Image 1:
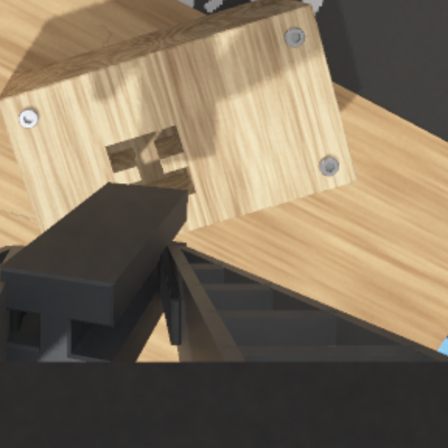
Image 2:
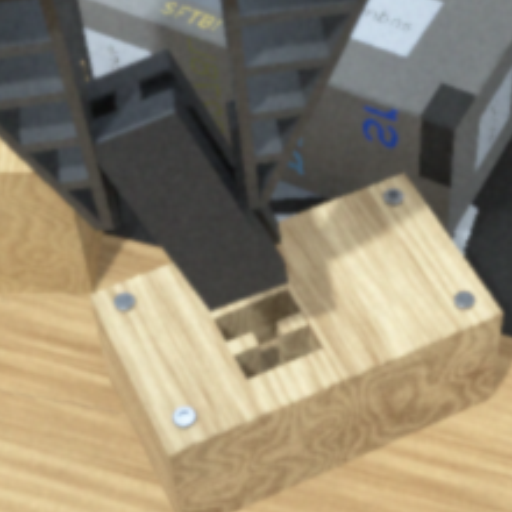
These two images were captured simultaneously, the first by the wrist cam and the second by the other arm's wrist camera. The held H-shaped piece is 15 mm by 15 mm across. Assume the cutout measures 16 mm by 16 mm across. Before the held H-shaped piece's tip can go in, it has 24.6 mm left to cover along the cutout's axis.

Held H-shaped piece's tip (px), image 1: (147, 225)
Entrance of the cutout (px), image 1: (150, 169)
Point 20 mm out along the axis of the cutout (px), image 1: (160, 202)
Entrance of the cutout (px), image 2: (267, 333)
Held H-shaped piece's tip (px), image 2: (245, 267)
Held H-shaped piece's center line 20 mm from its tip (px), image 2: (196, 197)
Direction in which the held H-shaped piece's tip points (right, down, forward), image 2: [0.34, 0.57, 0.75]
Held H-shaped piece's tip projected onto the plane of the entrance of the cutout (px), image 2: (254, 346)
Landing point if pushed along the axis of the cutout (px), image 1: (137, 181)

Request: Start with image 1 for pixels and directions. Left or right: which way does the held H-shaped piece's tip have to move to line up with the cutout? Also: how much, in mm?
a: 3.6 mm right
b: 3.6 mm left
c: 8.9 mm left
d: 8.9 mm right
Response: a

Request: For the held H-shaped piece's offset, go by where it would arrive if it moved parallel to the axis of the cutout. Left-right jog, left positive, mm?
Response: -3.6 mm

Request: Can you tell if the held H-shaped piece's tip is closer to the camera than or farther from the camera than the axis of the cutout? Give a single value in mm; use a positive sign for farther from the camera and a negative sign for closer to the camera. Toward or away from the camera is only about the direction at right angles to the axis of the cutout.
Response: +1.8

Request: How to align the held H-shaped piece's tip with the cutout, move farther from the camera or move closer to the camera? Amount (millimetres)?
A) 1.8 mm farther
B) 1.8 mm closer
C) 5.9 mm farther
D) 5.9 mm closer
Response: B

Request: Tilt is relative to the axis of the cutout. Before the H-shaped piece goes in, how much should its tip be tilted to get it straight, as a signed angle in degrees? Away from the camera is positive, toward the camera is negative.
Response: -10°

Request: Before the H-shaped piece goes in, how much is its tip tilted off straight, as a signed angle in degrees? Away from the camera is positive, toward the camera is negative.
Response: +10°

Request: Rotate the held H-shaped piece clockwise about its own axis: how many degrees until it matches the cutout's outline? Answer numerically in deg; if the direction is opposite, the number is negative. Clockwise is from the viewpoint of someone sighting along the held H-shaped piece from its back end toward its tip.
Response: -17

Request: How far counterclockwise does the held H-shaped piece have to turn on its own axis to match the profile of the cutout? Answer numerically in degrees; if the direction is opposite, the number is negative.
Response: +17

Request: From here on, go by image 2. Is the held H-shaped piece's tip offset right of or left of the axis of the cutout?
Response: Left

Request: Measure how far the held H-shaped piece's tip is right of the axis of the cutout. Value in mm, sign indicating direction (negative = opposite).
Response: -2.8
